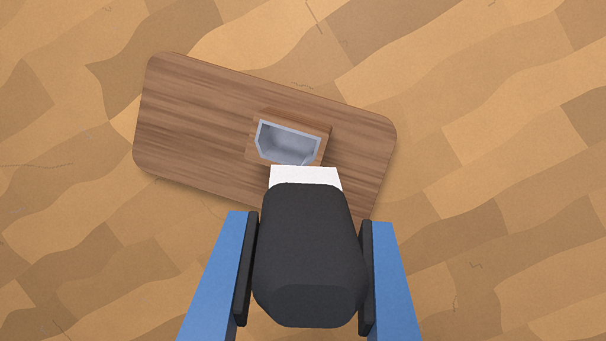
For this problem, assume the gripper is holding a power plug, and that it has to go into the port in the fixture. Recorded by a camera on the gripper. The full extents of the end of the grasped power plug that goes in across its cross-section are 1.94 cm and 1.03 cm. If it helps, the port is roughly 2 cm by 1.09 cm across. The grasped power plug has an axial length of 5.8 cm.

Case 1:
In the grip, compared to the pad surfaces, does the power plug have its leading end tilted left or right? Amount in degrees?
Left, 5°
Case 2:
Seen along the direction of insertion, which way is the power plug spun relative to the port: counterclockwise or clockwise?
It's spun counterclockwise.
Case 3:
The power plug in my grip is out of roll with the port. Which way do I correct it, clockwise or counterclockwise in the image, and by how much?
Clockwise, by 12°.
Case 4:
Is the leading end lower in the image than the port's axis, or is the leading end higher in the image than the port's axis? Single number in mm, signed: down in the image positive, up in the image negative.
+6.6
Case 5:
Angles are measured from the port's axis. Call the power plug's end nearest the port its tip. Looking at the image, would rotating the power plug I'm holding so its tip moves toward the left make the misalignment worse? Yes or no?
Yes
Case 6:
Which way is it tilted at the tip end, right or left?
left
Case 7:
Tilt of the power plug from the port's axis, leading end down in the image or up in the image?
Up
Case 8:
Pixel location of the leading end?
[302, 181]
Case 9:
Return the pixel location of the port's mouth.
[285, 146]
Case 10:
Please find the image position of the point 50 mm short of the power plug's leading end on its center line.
[310, 280]
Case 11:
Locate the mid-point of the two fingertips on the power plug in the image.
[309, 224]
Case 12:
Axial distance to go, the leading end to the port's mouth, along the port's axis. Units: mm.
Unclear when looking along the axis: probably 9 to 25 mm. A look from the side would settle it.
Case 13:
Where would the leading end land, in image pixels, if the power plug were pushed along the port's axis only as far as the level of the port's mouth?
[310, 165]
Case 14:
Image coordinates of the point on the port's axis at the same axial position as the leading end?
[273, 159]
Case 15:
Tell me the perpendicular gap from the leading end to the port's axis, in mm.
11.1 mm
